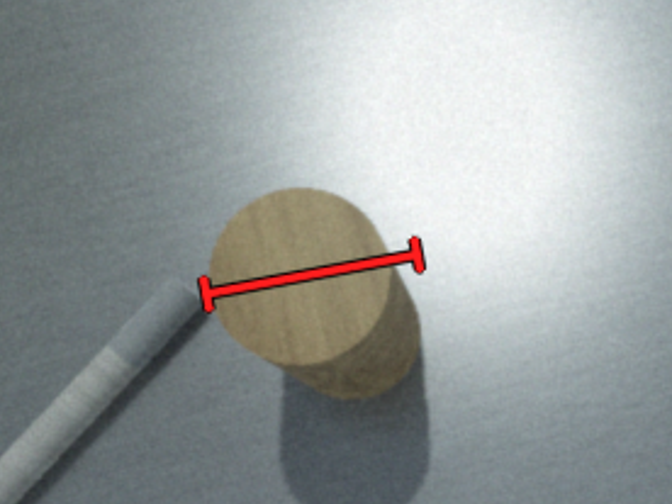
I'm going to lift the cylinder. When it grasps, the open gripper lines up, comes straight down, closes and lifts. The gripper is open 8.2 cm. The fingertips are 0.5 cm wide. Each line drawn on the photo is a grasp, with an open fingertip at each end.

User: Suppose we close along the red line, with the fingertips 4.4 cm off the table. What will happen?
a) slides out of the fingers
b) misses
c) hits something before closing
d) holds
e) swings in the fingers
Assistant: d
